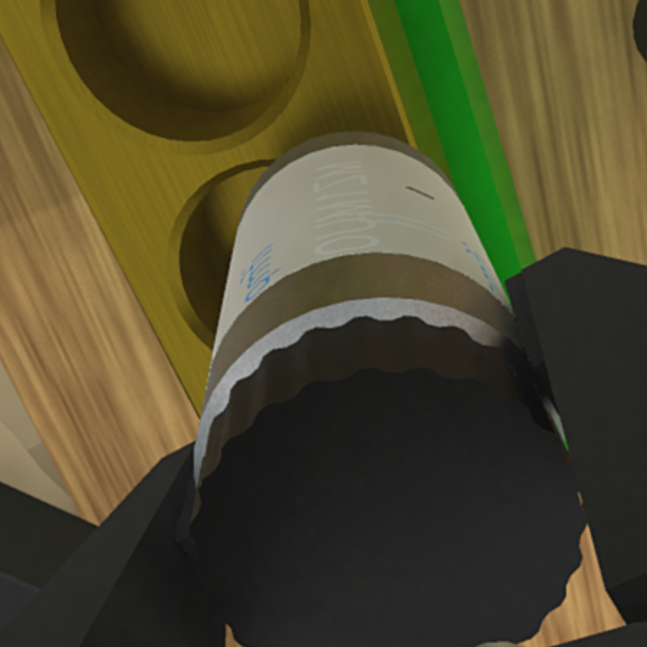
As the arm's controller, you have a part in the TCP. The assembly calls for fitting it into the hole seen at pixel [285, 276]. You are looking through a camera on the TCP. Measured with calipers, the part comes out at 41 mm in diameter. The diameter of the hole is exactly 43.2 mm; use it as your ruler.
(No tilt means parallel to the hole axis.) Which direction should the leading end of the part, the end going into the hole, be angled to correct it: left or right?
right
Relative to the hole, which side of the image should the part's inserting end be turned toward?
Right
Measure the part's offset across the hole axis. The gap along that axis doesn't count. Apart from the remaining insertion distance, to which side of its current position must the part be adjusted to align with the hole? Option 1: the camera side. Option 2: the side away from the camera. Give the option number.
2
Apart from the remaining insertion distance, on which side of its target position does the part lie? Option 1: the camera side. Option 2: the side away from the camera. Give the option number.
1
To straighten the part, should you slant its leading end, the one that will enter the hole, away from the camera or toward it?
toward
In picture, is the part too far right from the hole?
Yes
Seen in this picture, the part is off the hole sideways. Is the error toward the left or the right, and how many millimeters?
Toward the right, 10 mm
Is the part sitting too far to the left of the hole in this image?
No
